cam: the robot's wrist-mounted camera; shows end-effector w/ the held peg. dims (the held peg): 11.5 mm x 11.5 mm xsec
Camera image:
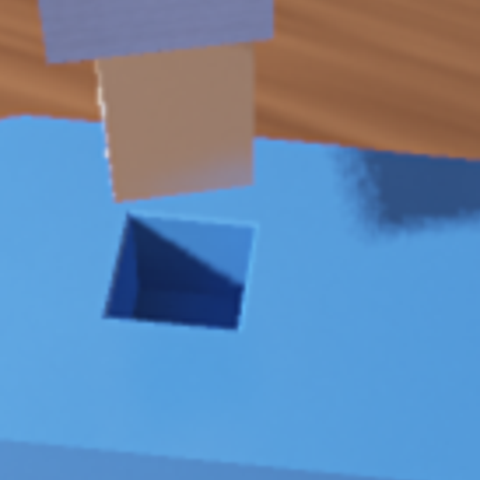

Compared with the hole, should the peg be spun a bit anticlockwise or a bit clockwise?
clockwise
